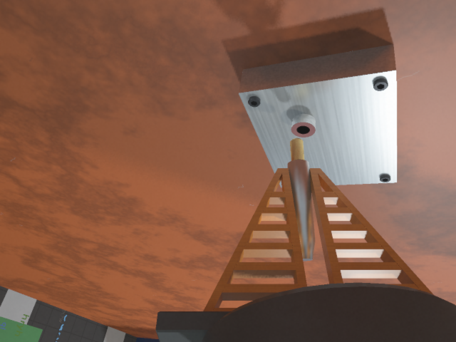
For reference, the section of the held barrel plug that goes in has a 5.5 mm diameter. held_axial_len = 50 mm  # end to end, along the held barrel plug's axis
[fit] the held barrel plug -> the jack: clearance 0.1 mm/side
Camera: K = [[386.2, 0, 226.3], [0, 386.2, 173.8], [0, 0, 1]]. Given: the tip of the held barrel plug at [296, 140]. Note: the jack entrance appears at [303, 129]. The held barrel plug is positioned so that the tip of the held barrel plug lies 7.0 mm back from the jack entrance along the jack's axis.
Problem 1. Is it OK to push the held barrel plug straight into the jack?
Not yet. Tilt the held barrel plug's rear end 8 degrees left and 12 degrees closer to the camera, pivoting on its tip. Shift the held barrel plug 2.6 mm right and 1.6 mm farther from the camera. Then guide it straight in.
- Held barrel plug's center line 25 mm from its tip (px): [300, 195]
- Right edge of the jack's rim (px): [309, 130]
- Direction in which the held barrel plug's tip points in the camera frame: [0.00, -0.93, 0.37]
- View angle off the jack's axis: 51 degrees
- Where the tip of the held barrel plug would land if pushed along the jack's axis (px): [297, 127]
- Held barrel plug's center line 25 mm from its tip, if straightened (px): [292, 190]
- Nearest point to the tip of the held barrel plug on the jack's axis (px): [302, 142]
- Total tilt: 14 degrees
